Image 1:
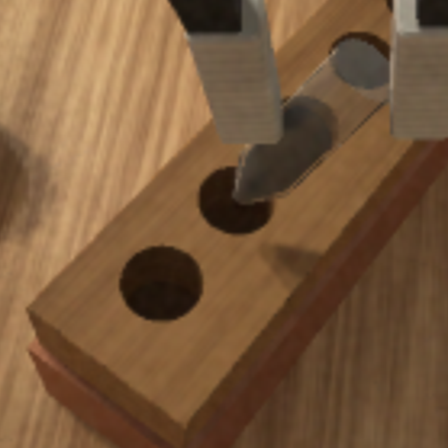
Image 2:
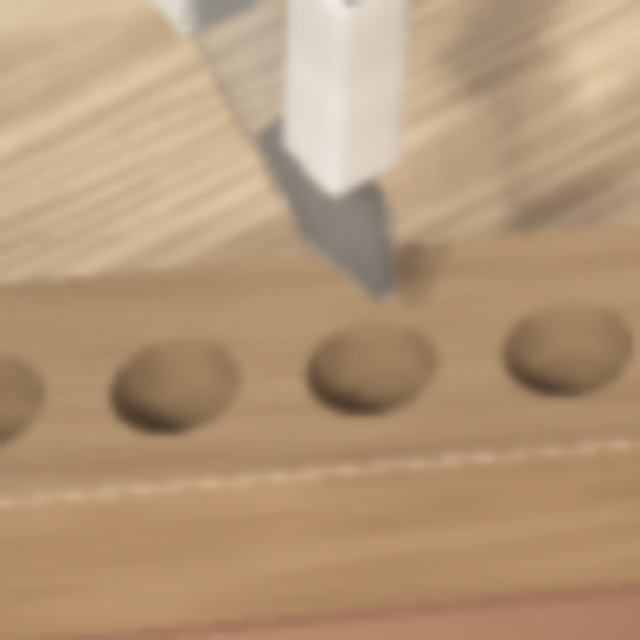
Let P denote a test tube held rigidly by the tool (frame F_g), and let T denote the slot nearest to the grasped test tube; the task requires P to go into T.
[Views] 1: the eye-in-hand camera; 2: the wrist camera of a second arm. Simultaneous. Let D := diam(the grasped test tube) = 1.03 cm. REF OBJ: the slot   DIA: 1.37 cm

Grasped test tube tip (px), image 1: (240, 197)
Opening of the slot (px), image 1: (236, 200)
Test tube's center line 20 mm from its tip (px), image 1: (302, 135)
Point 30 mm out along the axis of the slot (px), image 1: (253, 109)
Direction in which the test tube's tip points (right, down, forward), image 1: [-0.56, 0.44, 0.70]
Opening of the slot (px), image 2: (371, 367)
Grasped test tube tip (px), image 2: (387, 297)
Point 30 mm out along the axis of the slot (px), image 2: (329, 149)
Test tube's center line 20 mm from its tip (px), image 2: (302, 134)
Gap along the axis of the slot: 8 mm
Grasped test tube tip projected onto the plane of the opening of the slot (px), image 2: (397, 350)
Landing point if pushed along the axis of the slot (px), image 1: (237, 217)
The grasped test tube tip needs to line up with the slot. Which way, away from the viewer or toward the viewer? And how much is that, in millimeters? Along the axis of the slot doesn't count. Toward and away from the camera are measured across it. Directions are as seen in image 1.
Away, 3 mm
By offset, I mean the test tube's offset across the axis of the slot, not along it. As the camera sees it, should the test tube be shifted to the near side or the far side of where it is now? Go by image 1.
the far side
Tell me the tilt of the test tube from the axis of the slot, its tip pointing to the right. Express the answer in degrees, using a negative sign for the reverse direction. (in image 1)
-22
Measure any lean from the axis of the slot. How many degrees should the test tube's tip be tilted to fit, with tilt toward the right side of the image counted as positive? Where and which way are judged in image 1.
22°
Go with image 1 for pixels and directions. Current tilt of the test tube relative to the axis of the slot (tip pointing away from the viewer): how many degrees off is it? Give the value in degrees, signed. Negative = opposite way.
-9
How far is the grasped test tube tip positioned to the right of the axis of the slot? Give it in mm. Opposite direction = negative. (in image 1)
1
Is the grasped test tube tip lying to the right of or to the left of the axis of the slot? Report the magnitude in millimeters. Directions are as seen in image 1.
Right, 1 mm
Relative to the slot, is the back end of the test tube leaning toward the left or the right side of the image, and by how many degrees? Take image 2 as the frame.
Toward the left side, 16 degrees
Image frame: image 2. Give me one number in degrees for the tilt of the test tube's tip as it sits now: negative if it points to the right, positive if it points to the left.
-16°
